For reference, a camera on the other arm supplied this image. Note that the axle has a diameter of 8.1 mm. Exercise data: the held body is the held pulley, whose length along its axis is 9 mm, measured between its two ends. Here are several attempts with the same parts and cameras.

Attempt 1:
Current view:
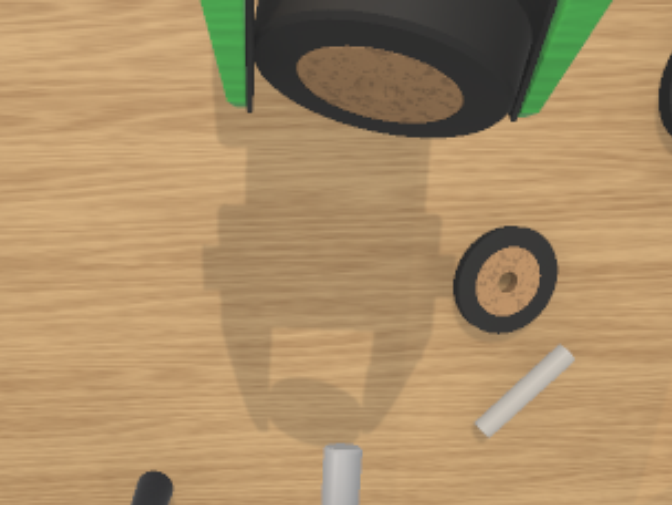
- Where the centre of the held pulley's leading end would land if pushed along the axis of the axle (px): (355, 445)

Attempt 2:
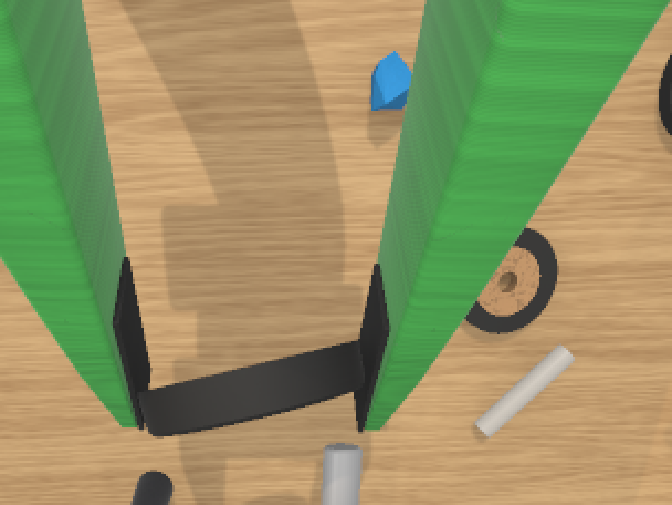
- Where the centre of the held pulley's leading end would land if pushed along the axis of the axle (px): (257, 441)

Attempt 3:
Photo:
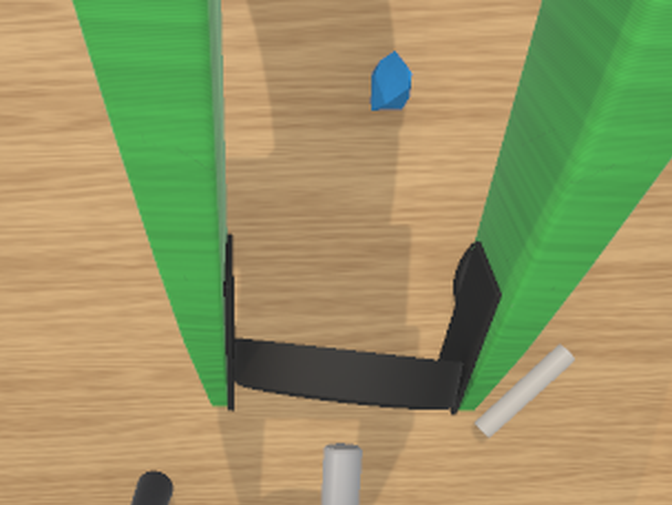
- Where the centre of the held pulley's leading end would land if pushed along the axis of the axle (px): (339, 442)
